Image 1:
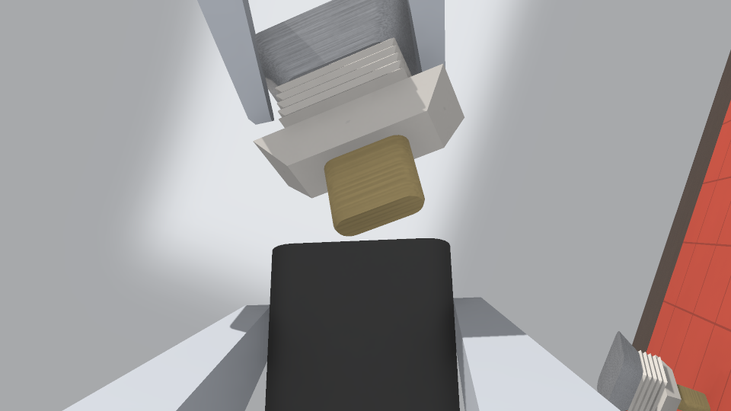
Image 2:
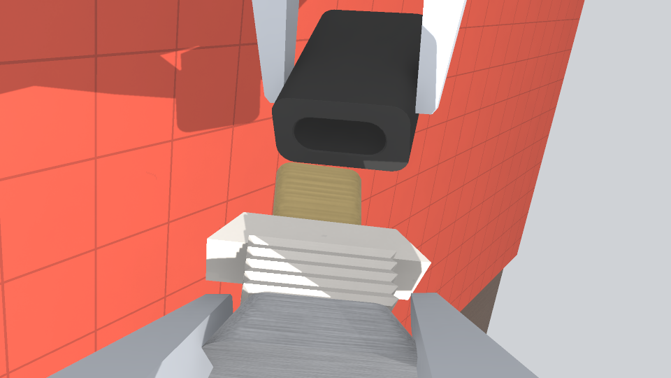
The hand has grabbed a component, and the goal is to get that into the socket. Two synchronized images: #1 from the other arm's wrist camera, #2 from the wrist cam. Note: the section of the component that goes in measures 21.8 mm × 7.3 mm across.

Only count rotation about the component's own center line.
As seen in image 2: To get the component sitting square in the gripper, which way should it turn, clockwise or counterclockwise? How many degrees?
14° counterclockwise

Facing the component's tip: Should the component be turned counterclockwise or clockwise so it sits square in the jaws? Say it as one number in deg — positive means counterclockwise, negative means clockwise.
-14

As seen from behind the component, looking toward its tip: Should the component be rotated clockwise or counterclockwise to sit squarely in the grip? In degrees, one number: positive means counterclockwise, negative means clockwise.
14

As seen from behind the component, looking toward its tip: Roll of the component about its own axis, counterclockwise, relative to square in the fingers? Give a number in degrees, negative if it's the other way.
-14
